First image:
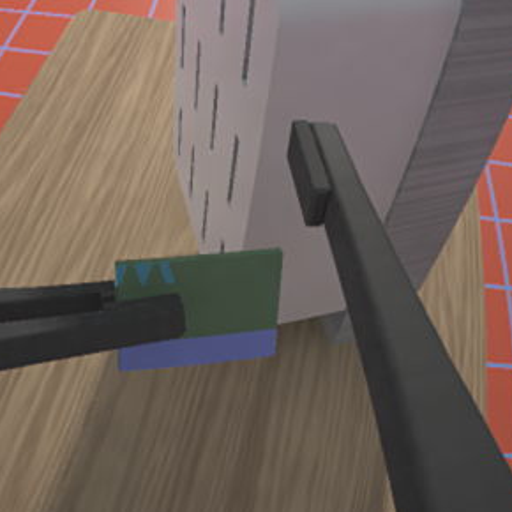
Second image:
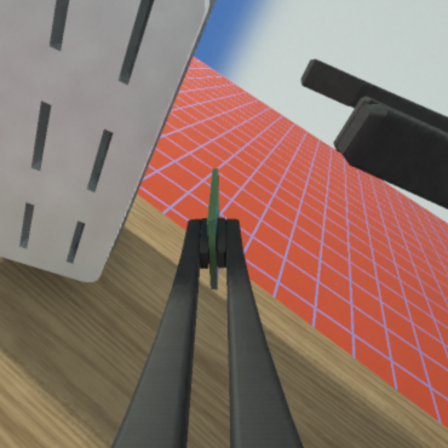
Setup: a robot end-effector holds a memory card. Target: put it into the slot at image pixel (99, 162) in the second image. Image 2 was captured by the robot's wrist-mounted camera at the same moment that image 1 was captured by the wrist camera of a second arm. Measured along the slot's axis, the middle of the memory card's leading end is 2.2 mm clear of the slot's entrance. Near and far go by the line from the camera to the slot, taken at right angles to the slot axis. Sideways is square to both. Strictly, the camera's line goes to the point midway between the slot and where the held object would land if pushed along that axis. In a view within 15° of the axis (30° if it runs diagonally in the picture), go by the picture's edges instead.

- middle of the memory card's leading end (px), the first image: [277, 303]
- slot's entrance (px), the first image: [232, 173]
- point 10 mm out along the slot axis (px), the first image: [193, 178]
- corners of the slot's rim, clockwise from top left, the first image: [235, 132], [239, 141], [229, 209], [227, 201]
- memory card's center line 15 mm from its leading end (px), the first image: [204, 311]
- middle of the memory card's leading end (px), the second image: [216, 199]
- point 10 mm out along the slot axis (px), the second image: [88, 177]
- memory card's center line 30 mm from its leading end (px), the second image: [213, 253]
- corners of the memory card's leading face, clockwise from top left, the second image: [212, 168], [218, 168], [220, 227], [214, 227]
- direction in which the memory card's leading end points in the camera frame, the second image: [0.03, -0.54, 0.84]
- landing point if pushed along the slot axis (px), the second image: [216, 196]
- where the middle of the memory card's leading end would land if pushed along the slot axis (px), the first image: [287, 301]
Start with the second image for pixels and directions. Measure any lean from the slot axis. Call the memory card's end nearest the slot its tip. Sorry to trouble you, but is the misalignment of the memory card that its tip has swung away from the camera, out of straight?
Yes
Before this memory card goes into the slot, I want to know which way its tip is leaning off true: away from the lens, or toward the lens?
Away from the lens
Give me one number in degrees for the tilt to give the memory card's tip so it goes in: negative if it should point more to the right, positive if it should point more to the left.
+2.7°
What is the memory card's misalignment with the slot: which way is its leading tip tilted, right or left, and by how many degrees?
Right, 2.7 degrees
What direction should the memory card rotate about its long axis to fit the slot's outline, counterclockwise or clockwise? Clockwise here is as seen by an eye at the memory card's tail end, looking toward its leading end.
clockwise
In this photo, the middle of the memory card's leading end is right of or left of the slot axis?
right
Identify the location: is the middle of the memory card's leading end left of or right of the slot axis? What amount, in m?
right, 0.041 m
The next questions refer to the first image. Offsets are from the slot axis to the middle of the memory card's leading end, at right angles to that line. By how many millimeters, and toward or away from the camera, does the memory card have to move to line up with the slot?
29 mm away from the camera.
